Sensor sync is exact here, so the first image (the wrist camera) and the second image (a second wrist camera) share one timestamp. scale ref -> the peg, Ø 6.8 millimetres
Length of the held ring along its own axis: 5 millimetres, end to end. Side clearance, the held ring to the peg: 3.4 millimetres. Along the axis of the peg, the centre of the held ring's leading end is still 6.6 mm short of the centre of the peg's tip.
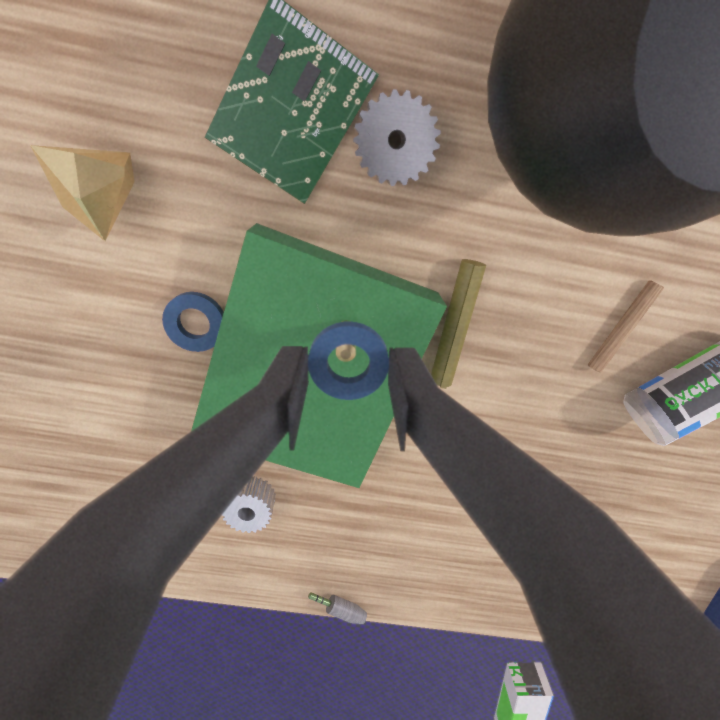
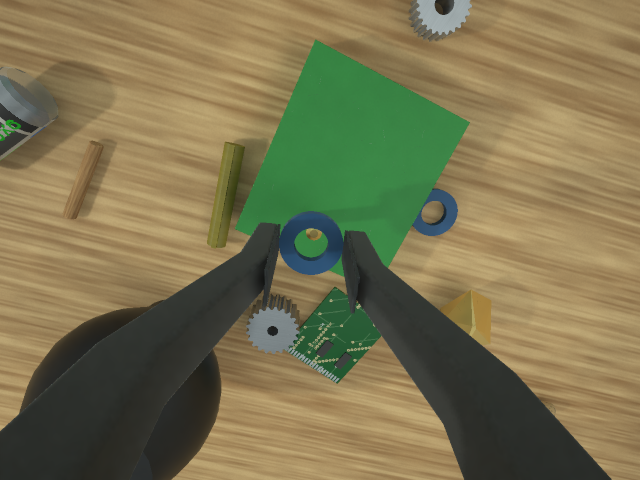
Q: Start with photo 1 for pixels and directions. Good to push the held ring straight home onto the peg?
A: Yes. It's lined up and straight, so push it straight on.
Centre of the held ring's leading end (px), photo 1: x=348, y=358
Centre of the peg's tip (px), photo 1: x=345, y=354
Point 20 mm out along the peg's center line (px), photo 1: x=344, y=381
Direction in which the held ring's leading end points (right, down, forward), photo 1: [-0.01, -0.42, 0.91]
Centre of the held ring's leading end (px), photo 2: x=311, y=241
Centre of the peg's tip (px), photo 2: x=313, y=233
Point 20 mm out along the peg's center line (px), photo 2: x=314, y=248
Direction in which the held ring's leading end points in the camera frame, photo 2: [-0.03, -0.29, 0.96]
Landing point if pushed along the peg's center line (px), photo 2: x=311, y=236
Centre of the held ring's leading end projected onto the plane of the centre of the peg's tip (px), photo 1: x=348, y=350
